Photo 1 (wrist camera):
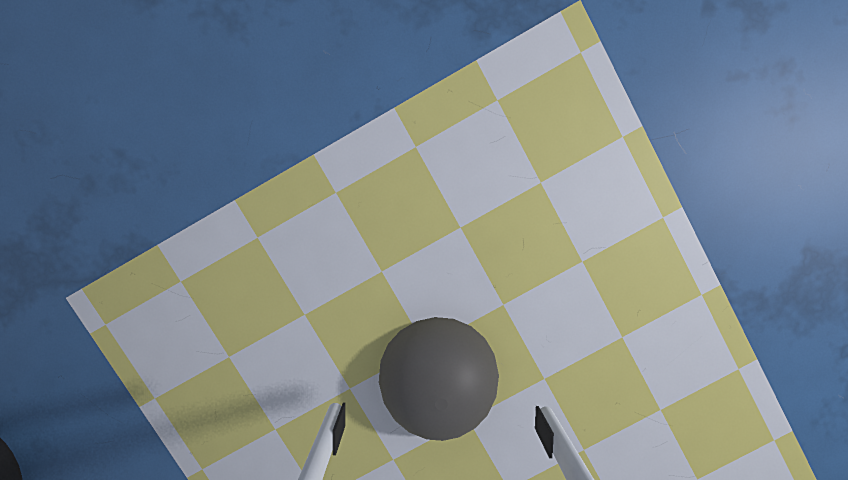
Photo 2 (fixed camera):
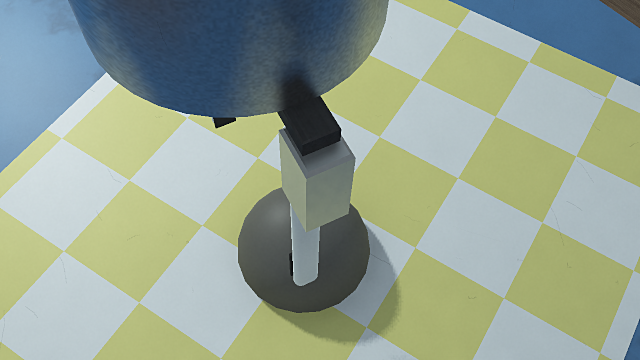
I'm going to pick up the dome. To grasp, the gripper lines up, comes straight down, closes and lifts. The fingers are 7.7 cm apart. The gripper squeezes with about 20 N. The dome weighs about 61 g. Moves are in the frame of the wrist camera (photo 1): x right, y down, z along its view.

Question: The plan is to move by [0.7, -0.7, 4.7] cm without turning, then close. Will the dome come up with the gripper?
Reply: No

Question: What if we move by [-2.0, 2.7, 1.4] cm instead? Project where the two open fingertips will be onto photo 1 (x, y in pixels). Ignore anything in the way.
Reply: [306, 461] and [481, 464]

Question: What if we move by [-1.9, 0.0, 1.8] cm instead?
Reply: [310, 397] and [482, 400]
